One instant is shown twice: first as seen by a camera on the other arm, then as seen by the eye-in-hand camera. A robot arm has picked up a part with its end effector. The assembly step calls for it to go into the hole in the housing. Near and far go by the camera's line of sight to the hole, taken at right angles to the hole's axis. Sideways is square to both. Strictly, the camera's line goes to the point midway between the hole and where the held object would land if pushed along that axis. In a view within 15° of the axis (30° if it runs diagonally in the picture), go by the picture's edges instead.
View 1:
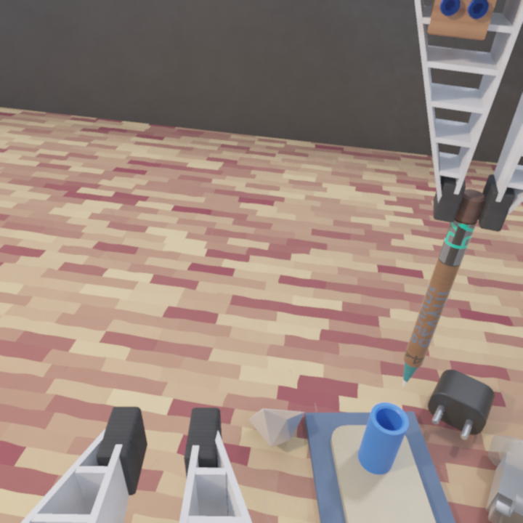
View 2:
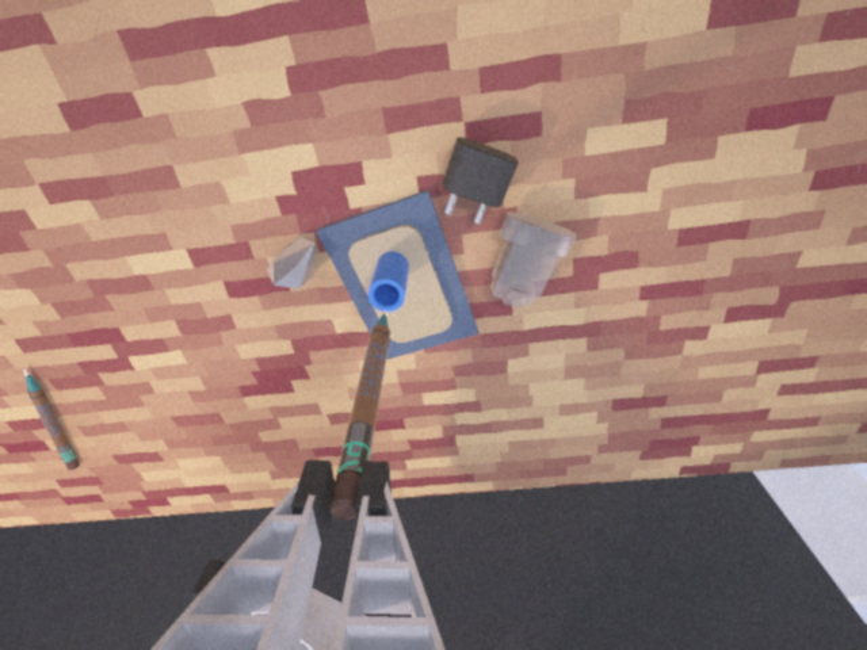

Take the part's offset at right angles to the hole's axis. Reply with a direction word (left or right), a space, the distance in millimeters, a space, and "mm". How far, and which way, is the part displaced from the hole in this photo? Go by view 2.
right 1.0 mm

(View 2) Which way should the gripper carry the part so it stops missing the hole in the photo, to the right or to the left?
It should carry it to the left.

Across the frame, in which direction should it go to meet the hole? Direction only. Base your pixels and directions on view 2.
left

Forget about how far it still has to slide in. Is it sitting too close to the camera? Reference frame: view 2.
Yes
